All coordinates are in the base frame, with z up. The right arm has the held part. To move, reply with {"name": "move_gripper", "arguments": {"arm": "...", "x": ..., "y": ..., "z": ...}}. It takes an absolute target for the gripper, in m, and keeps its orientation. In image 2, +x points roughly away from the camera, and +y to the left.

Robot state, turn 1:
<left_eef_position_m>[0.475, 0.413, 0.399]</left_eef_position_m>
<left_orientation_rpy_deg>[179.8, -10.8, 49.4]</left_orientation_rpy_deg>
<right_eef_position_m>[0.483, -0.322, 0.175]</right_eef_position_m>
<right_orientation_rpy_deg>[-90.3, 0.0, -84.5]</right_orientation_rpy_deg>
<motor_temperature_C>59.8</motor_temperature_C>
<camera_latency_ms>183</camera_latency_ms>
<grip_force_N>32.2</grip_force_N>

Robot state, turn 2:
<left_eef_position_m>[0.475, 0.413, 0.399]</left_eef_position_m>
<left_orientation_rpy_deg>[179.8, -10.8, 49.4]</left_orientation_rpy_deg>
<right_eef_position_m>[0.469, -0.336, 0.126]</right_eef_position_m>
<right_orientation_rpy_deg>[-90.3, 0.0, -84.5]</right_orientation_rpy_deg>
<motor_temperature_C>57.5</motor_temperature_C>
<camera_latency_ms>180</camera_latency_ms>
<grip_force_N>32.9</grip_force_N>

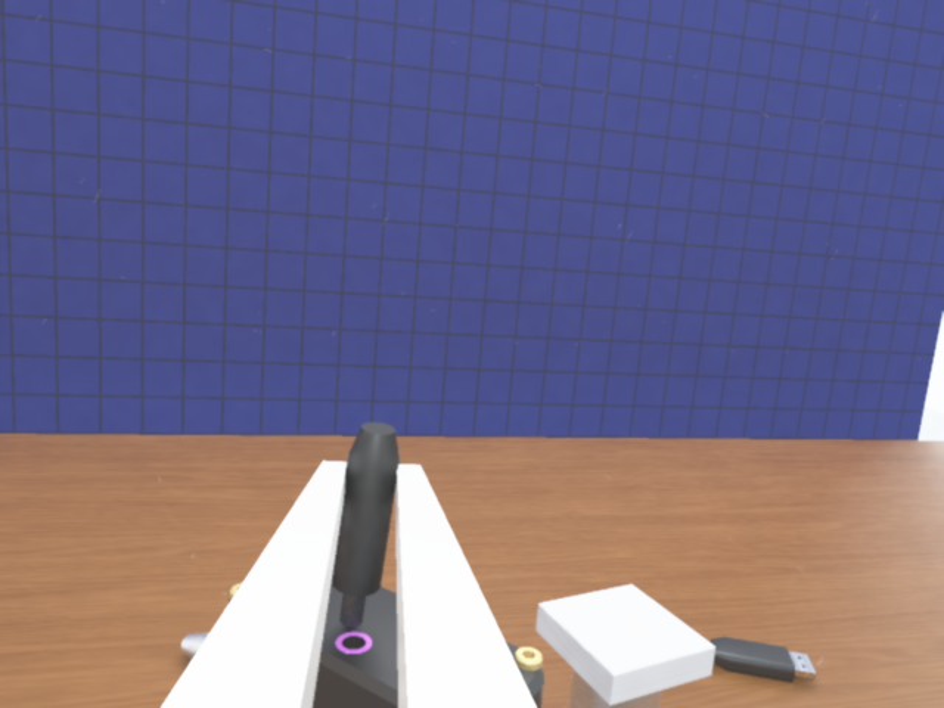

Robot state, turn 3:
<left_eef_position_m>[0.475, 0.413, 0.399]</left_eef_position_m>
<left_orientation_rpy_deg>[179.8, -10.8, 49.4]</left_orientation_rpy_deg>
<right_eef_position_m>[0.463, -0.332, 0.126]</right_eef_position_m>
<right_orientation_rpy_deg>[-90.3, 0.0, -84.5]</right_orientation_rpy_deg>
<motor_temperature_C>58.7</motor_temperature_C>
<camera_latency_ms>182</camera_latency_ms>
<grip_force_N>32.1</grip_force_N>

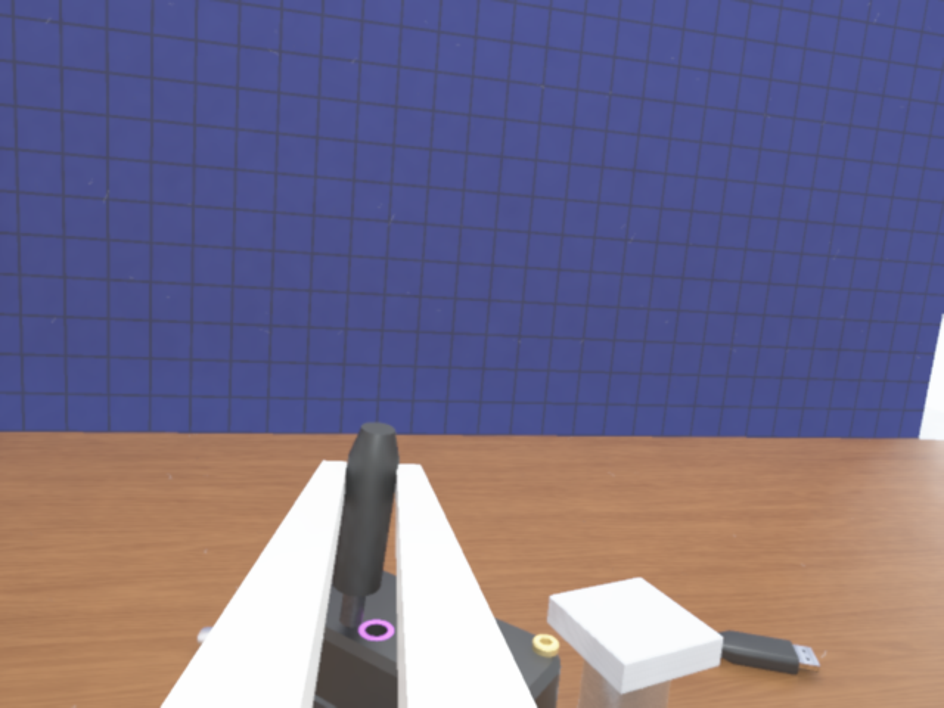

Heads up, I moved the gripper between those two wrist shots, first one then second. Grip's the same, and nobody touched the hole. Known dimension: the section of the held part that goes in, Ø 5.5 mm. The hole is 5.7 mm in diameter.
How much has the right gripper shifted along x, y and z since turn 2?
[-0.006, 0.004, 0.000]
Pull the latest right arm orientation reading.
[-90.3, 0.0, -84.5]
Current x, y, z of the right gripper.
[0.463, -0.332, 0.126]
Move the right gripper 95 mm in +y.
{"name": "move_gripper", "arguments": {"arm": "right", "x": 0.463, "y": -0.237, "z": 0.126}}
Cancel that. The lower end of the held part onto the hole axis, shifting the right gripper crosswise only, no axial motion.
{"name": "move_gripper", "arguments": {"arm": "right", "x": 0.463, "y": -0.338, "z": 0.126}}
